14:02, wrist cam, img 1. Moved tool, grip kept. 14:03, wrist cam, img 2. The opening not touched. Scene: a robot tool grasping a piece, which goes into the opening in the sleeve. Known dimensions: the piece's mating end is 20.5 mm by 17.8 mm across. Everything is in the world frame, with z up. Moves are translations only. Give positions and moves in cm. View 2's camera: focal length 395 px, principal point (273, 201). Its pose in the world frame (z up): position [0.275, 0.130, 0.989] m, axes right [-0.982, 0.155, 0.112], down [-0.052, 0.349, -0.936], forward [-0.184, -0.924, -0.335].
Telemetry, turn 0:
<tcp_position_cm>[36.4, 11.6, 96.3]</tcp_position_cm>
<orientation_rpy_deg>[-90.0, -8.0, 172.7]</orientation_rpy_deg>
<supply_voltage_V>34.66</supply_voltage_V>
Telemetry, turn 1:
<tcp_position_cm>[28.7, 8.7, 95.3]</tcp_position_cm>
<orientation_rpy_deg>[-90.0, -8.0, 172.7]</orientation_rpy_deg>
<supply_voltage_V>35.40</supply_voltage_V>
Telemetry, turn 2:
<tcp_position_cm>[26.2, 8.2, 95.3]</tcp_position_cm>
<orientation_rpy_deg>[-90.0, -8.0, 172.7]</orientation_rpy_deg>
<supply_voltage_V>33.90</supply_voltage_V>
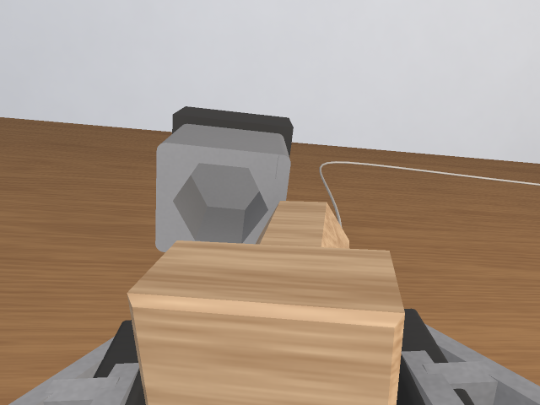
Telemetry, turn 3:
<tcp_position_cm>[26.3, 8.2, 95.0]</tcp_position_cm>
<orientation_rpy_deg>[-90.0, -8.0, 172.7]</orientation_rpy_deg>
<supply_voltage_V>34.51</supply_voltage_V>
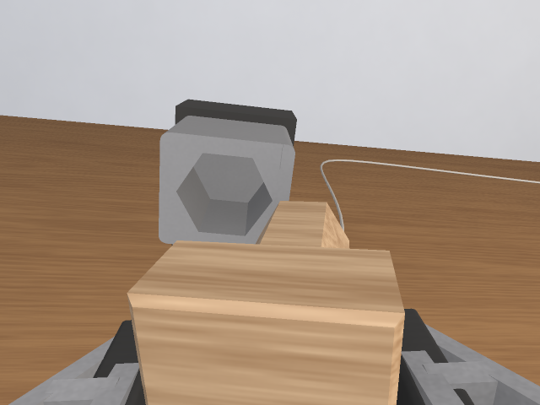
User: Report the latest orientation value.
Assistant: [-90.0, -8.0, 172.7]

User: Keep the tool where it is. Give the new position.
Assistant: [26.3, 8.2, 95.0]
